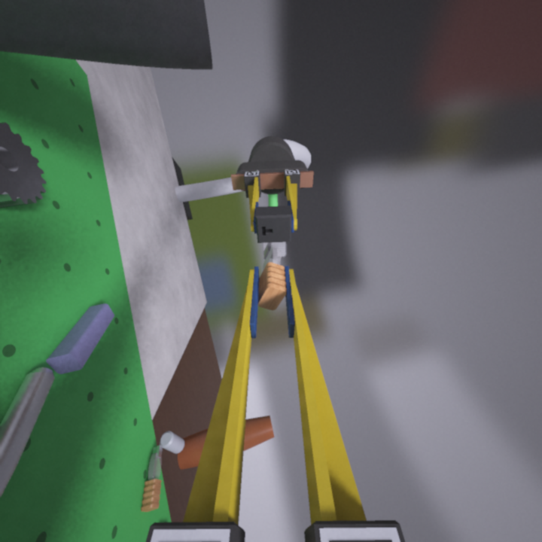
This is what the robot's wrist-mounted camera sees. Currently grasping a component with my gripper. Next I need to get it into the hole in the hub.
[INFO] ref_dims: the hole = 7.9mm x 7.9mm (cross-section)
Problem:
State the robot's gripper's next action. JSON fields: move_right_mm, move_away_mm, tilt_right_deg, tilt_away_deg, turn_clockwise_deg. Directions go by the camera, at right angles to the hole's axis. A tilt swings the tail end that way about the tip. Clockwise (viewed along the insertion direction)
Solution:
{"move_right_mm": -2.9, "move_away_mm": 0.0, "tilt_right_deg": 0, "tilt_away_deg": 0, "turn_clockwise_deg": -25}
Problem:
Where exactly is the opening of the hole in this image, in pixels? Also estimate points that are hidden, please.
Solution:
[267, 231]
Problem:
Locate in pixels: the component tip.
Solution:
[271, 248]
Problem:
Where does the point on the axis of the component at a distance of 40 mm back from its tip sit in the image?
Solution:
[271, 289]
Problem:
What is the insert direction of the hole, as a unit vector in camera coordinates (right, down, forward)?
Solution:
[-0.01, -0.63, 0.77]
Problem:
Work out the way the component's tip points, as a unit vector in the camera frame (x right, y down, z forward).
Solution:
[-0.01, -0.63, 0.77]
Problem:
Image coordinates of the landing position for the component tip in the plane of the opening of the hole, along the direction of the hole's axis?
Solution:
[270, 231]
